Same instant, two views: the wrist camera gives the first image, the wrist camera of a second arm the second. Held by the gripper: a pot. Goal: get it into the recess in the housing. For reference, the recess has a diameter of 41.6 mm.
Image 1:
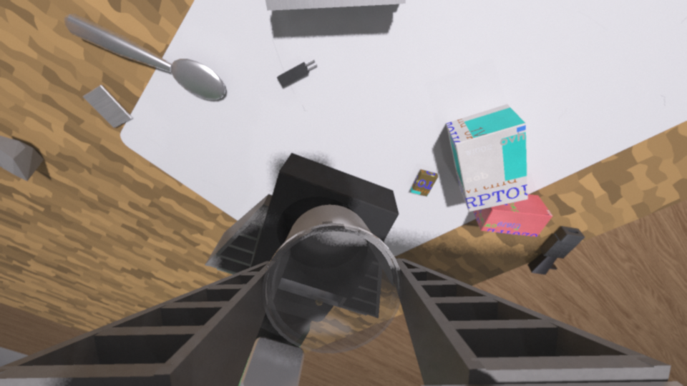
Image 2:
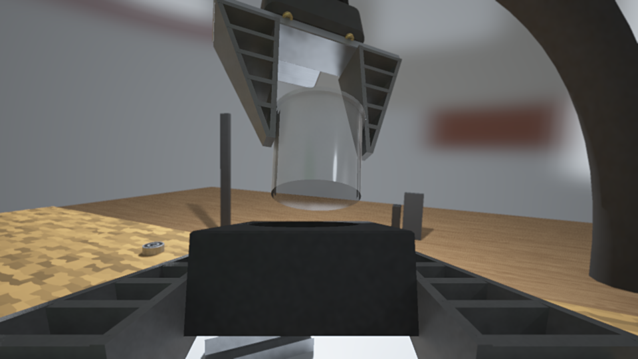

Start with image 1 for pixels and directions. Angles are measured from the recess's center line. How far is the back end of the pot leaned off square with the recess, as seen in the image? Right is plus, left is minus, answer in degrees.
5°
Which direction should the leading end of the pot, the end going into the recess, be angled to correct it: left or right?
right
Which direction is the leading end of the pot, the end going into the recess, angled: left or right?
left
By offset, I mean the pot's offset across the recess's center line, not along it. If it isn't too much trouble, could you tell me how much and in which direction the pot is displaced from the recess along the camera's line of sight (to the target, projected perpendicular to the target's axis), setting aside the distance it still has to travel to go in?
3.3 mm toward the camera
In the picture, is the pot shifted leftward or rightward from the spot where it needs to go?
It's shifted rightward.
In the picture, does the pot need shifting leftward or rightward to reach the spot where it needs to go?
It needs shifting leftward.
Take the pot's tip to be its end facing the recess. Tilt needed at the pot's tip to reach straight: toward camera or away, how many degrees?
Toward, 16°
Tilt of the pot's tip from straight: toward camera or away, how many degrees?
Away, 16°
